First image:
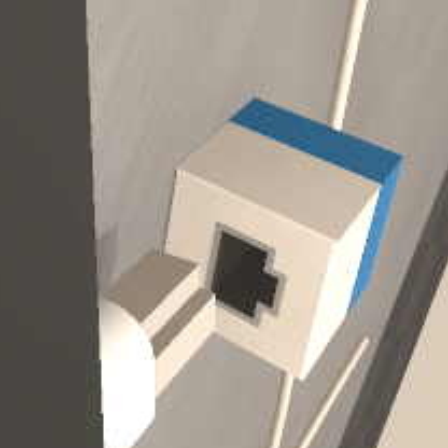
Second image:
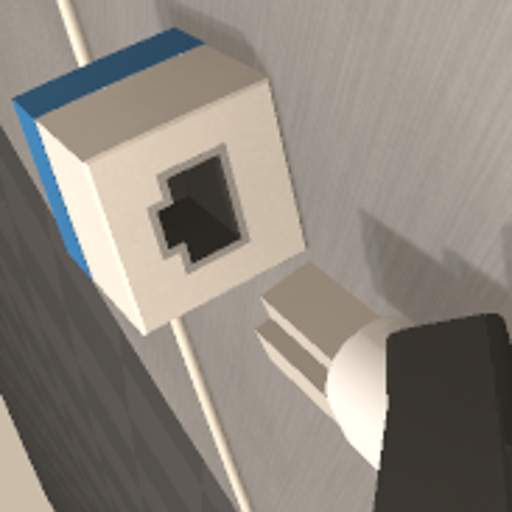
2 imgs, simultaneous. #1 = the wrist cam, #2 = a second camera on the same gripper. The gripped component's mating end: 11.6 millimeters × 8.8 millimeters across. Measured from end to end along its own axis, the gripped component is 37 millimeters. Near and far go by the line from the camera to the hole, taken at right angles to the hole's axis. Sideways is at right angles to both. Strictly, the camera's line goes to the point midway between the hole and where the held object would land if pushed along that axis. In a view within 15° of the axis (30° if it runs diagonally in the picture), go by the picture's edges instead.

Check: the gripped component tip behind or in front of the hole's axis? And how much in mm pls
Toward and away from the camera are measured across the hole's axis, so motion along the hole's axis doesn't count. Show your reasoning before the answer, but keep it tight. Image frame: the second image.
The second image: tip at [301, 313], hole at [205, 209]
The first image: tip at [176, 295], hole at [237, 274]
Let g be the gap along the axis, d the offset away from the second image's camera, and s the offset downward in the second image
s ≈ 2.2 mm
In the second image it looks 15.3 mm out along the axis: 0.57 g + 0.82 d - 0.01 s = 15.3
In the first image it looks 7.1 mm out along the axis: 0.68 g - 0.47 d - 0.57 s = 7.1
Solving: g = 17.0 mm, d = 6.9 mm
Answer: behind, 6.9 mm

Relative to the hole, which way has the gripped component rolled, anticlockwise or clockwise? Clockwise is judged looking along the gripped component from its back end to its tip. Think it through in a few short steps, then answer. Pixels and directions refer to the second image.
Across its tip, its midline runs from [269, 337] to [332, 290]
Matched to the hole, that would run from [267, 332] to [334, 295]
So it's rolled about 10° anticlockwise
Answer: anticlockwise

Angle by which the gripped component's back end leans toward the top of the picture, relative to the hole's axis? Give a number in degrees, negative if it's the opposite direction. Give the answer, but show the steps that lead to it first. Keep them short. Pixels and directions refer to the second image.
Tip at [301, 313]
10 mm back along its center line: [352, 358]
If it were straight, that would be at [351, 356]
The difference has a component of 1.5 px toward the bottom of the picture
At about 9.72 px/mm, that's 1.5 / 9.72 = 0.2 mm
Its back end leans asin(0.2 / 10) = 1° that way, so its tip points toward the top of the picture
Answer: -1

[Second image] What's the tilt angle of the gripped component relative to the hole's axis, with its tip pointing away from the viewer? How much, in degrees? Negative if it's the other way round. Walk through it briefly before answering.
Tip at [301, 313]
10 mm back along its center line: [352, 358]
If it were straight, that would be at [351, 356]
The difference has a component of 1.9 px away from the viewer
At about 6.69 px/mm, that's 1.9 / 6.69 = 0.3 mm
Its back end leans asin(0.3 / 10) = 2° that way, so its tip points toward the viewer
Answer: -2

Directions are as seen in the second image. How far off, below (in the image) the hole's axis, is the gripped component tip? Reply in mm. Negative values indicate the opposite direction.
2.2

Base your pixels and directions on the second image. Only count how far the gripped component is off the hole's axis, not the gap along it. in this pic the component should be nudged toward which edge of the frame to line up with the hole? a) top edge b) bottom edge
a
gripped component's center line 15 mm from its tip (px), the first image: [112, 361]
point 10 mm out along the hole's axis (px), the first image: [204, 312]
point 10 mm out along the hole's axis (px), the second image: [245, 242]
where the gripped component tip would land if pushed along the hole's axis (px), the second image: [228, 252]
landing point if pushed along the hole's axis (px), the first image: [236, 230]
